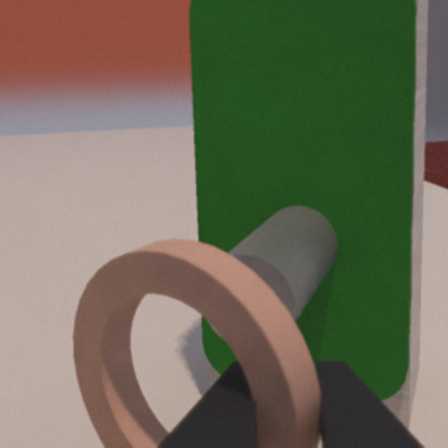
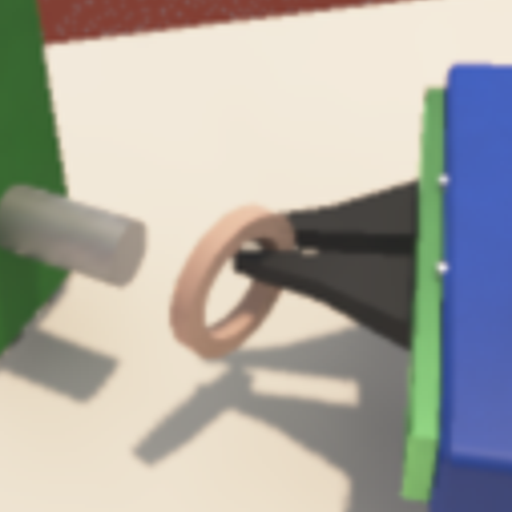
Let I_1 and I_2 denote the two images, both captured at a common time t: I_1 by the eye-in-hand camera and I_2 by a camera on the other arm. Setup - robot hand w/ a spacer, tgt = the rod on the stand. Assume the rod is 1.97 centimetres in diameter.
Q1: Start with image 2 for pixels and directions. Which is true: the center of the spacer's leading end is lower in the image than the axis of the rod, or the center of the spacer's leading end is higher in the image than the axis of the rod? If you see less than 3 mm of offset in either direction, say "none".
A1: none

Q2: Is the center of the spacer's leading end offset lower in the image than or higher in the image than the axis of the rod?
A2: higher

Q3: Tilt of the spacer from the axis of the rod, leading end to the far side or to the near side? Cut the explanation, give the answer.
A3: far side

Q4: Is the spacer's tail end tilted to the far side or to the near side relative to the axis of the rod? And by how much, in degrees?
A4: near side, 10°

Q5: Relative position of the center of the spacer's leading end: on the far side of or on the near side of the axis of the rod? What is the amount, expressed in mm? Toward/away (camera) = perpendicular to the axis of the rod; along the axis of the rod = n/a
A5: far side, 1 mm

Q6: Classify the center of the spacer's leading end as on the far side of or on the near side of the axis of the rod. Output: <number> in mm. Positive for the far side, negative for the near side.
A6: 1

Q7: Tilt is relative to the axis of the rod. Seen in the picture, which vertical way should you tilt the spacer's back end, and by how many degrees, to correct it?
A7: Up, 12°

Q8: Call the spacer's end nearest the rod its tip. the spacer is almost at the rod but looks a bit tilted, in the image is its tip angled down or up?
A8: its tip is angled up.

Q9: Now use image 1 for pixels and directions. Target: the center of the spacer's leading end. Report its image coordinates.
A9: (200,372)

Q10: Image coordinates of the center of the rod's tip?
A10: (247,303)

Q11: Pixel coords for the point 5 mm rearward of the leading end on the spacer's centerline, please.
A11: (179,387)

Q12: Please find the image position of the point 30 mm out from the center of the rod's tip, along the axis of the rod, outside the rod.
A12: (179,379)

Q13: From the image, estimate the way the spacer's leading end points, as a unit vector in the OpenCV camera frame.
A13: [0.54, -0.17, 0.82]

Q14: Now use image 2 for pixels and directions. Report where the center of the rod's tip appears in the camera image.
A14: (130,254)

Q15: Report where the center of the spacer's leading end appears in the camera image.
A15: (224,276)

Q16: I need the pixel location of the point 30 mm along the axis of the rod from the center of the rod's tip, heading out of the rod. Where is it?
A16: (228,285)

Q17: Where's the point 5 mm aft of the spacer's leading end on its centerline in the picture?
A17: (238,285)

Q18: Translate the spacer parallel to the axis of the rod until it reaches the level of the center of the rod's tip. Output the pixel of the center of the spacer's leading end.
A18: (134,248)

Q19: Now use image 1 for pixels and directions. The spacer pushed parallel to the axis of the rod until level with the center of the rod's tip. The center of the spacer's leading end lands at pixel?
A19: (258,303)
